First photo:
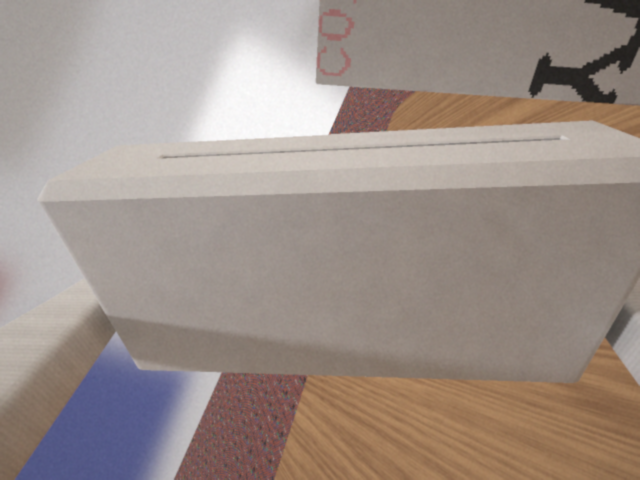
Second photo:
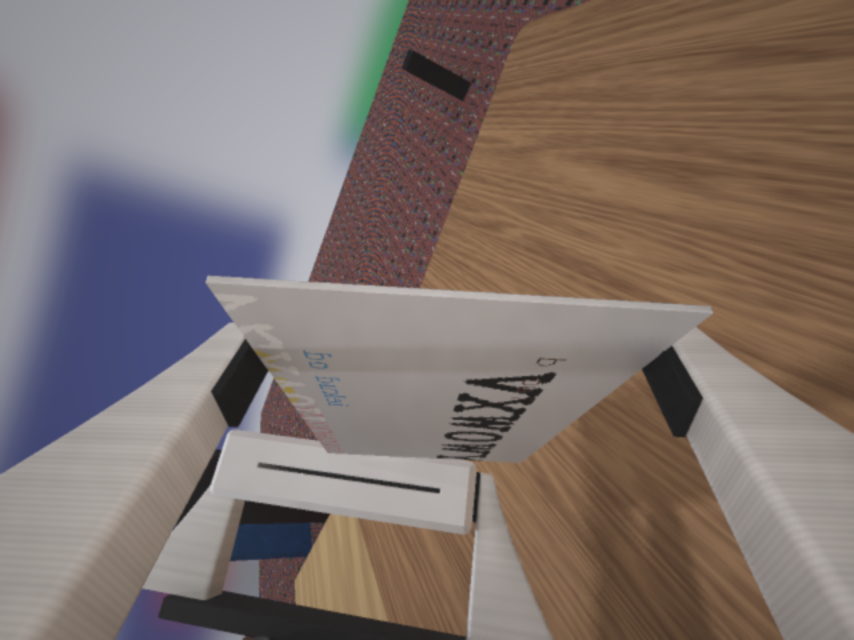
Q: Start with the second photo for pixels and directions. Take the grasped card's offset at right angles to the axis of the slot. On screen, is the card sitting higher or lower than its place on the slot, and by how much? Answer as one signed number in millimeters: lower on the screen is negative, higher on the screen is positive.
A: +5.1 mm
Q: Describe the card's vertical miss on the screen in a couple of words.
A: Too far up
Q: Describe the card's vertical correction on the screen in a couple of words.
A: Move it down
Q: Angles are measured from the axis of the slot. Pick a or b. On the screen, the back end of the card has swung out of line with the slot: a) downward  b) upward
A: b
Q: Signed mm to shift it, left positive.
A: 23.0 mm
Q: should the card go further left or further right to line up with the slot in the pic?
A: further left
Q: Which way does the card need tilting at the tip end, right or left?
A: Right
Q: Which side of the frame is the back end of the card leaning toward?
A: Right
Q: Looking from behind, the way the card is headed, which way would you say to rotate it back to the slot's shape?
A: Clockwise.
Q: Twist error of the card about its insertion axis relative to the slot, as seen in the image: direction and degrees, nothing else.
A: counterclockwise 5.8°
